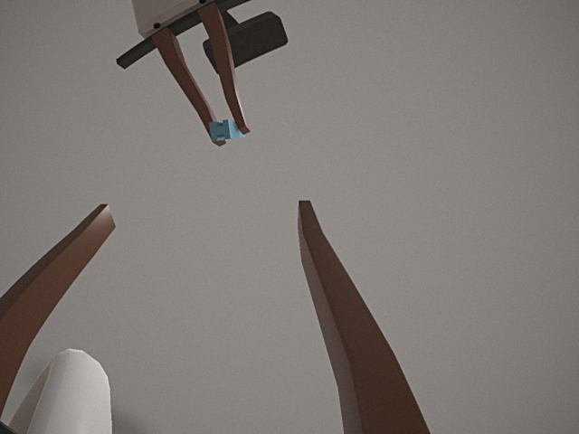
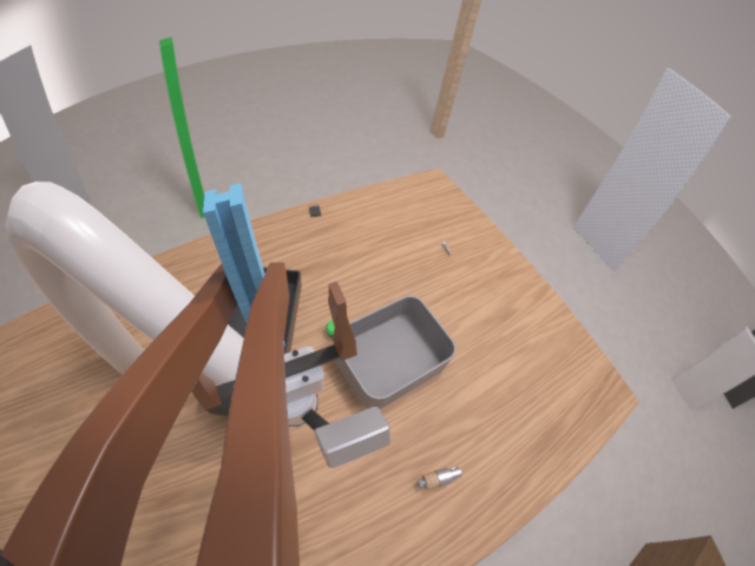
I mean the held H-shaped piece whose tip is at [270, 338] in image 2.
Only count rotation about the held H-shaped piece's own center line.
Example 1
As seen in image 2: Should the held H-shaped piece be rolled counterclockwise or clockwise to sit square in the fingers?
Clockwise
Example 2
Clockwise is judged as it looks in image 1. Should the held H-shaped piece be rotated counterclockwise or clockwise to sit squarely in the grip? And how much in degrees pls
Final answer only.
Counterclockwise, 17 degrees
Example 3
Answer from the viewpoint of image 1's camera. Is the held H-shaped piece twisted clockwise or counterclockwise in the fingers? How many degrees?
Clockwise, 17 degrees
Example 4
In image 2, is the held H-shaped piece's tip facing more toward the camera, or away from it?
Away
